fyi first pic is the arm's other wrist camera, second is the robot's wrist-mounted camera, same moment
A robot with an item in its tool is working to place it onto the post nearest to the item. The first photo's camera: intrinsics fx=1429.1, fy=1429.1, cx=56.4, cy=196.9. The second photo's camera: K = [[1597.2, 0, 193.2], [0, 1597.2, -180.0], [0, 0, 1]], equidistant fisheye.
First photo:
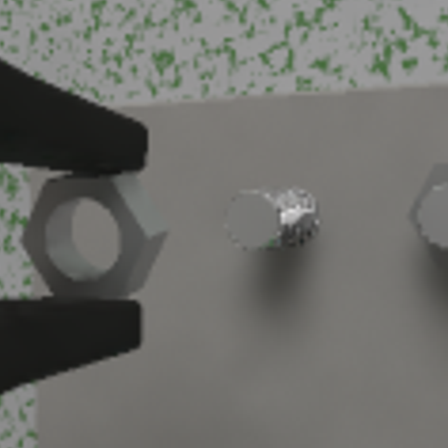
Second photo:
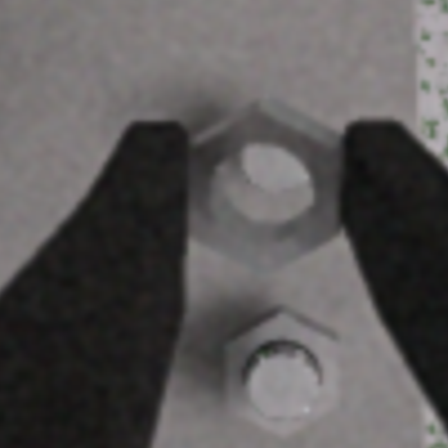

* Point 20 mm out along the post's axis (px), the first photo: [175, 225]
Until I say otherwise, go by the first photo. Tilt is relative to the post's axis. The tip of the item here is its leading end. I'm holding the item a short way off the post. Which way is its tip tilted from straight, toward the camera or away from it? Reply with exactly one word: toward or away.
away
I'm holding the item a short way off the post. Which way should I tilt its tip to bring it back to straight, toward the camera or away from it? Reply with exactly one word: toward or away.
toward
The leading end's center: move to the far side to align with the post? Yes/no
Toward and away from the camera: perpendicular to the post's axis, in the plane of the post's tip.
No
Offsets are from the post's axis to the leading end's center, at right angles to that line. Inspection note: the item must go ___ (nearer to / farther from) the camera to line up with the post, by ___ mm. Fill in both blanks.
Nearer to, 1.3 mm
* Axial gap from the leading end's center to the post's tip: 33.1 mm
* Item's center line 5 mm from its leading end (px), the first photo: [89, 236]
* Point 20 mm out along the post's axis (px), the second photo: [273, 175]
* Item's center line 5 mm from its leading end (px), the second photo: [263, 189]
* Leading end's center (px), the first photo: [107, 230]
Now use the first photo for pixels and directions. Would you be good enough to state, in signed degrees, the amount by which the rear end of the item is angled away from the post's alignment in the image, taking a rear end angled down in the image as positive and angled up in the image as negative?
+6.1°
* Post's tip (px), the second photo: [276, 158]
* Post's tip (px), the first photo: [251, 219]
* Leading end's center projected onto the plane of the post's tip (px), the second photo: [275, 147]
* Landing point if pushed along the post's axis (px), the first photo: [242, 220]
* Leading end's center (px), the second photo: [270, 175]
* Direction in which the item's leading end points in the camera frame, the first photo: [0.42, -0.11, 0.90]
